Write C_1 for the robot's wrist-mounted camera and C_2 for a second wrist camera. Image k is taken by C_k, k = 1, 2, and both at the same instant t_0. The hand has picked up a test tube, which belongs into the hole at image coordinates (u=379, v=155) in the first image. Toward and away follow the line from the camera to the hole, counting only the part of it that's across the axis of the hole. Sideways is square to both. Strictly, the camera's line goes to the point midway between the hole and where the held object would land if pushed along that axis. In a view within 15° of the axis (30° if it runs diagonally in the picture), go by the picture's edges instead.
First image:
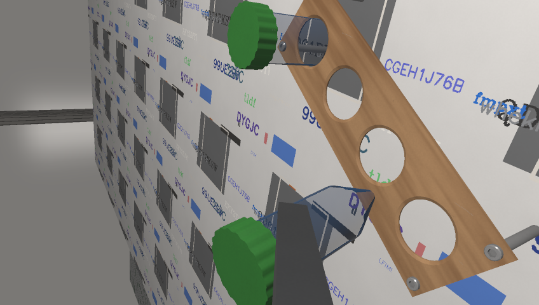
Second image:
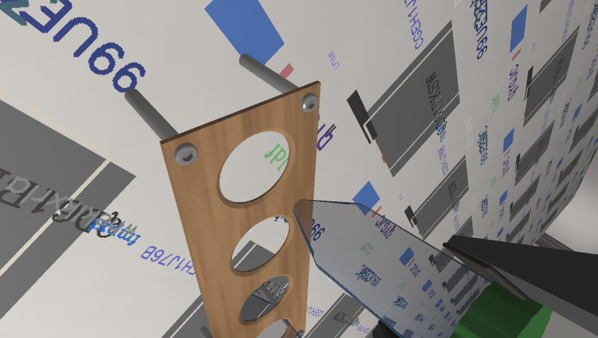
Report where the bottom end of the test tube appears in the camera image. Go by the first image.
(369, 195)
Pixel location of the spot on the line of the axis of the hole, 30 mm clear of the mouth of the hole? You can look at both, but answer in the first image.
(337, 162)
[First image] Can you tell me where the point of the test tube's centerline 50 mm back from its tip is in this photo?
(305, 232)
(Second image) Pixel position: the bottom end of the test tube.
(299, 207)
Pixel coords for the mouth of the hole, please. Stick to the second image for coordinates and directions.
(263, 246)
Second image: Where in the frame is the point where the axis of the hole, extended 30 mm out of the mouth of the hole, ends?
(309, 297)
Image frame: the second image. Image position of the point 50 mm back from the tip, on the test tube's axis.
(396, 276)
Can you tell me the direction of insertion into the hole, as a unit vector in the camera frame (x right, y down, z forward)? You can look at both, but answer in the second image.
[-0.63, -0.52, 0.58]
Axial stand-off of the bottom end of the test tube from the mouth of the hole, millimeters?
2 mm
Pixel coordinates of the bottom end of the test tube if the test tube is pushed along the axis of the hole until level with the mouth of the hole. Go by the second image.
(296, 203)
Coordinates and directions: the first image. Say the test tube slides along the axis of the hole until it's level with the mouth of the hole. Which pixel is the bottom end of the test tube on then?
(372, 195)
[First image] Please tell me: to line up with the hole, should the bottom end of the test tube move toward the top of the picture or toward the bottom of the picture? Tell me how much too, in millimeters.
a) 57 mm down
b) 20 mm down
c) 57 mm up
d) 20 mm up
d
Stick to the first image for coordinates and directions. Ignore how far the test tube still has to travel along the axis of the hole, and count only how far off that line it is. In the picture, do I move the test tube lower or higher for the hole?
Move it higher in the picture.
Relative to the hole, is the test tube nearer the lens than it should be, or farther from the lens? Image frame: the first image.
Farther
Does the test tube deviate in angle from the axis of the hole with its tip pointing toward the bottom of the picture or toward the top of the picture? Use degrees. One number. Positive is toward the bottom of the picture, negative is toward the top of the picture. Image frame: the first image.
-10
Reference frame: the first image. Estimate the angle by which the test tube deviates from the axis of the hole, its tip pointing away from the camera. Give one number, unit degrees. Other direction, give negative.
4
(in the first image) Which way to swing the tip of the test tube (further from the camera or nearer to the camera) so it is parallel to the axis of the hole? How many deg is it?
nearer, 4°
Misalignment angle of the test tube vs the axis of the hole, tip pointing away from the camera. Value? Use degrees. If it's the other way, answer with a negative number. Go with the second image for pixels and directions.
10
